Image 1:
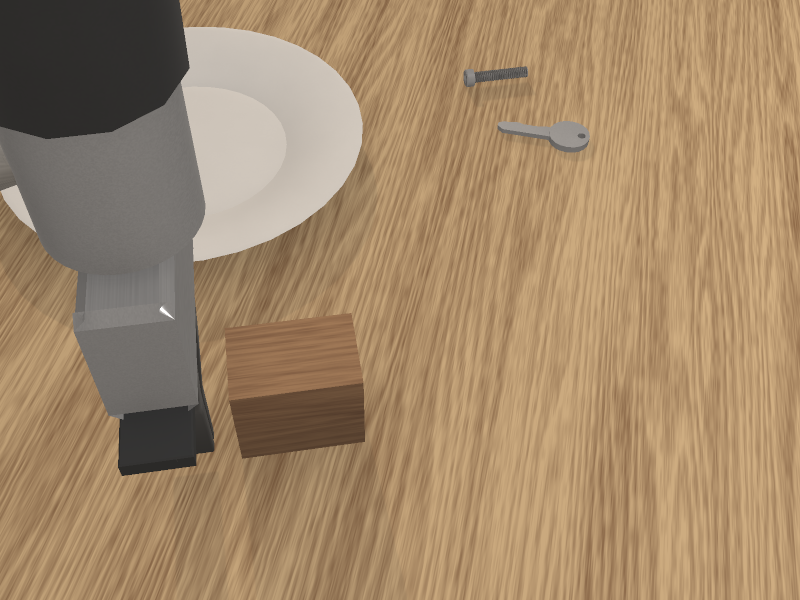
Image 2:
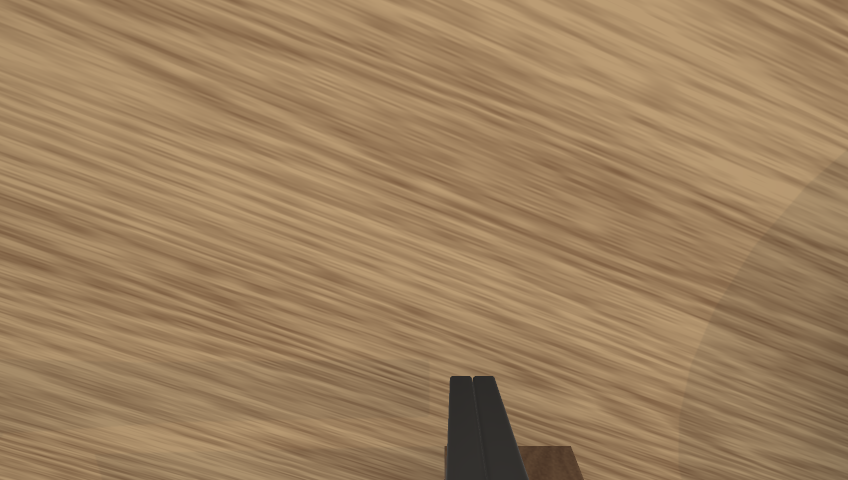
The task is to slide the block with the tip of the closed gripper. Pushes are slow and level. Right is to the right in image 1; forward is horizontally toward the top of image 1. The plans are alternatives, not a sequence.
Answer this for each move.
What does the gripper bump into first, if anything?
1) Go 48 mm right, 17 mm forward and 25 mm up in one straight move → The block
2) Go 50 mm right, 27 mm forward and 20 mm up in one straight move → The block
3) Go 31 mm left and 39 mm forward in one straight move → Nothing
